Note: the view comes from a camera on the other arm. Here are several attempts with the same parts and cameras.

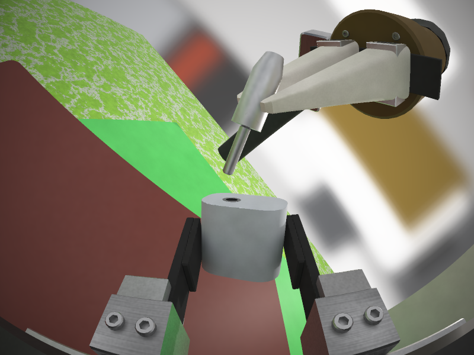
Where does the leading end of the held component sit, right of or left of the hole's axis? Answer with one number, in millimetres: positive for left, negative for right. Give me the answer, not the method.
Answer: 2.0

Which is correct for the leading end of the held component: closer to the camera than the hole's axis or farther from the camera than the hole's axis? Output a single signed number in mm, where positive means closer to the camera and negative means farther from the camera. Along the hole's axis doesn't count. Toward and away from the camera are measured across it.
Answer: 1.7
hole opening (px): (231, 199)
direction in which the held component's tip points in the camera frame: [-0.37, 0.91, 0.19]

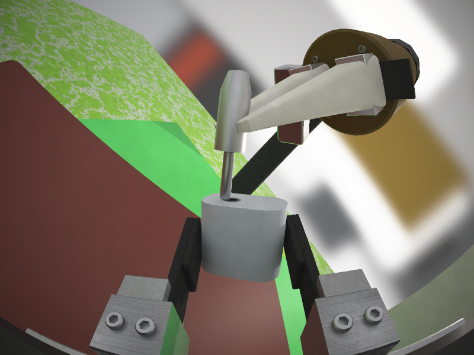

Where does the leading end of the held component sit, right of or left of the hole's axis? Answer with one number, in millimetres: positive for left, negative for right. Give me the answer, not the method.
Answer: 2.5

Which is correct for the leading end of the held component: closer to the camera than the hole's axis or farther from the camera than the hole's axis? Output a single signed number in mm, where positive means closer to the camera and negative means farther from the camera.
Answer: 0.9
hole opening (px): (231, 199)
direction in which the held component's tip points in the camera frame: [-0.11, 0.97, 0.21]

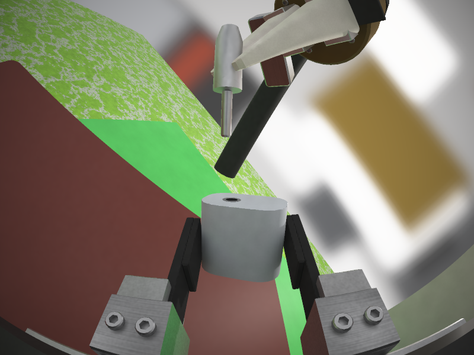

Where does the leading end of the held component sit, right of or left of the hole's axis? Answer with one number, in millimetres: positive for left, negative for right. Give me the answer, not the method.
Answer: 3.0

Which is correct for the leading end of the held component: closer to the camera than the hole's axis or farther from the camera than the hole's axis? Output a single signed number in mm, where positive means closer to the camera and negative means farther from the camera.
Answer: -3.1
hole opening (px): (231, 199)
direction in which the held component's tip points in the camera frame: [-0.03, 0.99, 0.12]

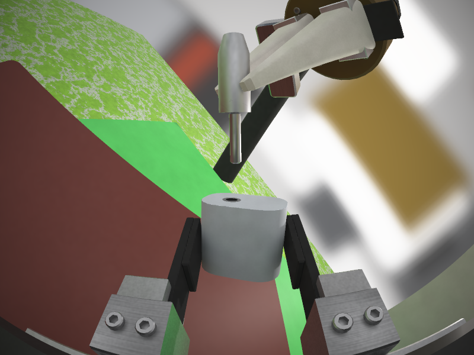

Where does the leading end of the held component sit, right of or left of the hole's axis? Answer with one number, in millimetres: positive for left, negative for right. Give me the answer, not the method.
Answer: -1.0

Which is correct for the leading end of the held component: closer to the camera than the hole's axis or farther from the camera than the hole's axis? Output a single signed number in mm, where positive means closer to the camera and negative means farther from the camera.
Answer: 1.2
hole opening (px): (231, 199)
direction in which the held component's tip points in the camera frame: [0.02, 0.96, 0.28]

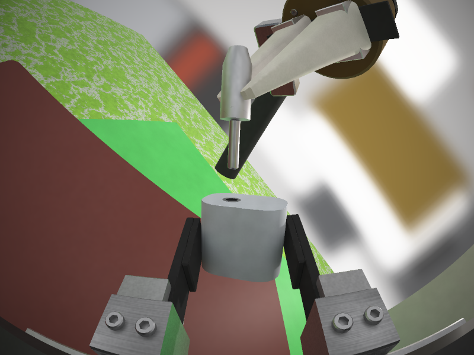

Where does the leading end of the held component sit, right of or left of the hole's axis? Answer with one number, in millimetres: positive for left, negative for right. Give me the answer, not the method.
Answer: 0.0

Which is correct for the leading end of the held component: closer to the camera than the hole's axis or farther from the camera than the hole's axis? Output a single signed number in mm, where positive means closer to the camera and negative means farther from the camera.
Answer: 0.0
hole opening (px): (231, 199)
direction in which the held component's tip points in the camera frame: [-0.04, 0.99, 0.13]
